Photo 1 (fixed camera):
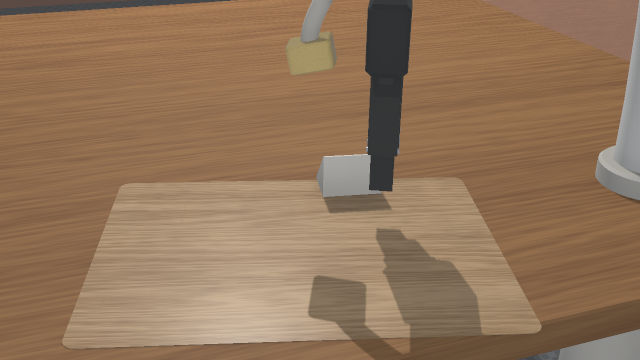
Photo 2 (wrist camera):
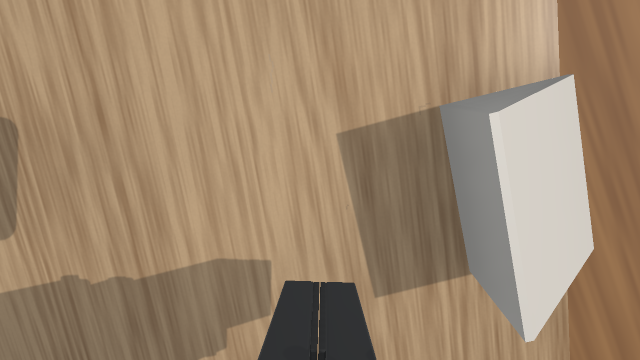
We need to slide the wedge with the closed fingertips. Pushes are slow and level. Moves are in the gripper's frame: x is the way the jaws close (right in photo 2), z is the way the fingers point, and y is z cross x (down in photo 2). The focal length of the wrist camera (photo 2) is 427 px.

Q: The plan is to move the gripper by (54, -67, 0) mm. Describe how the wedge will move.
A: It slides, and turns clockwise by about 40° (seen from above).

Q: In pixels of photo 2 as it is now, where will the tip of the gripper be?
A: (574, 49)
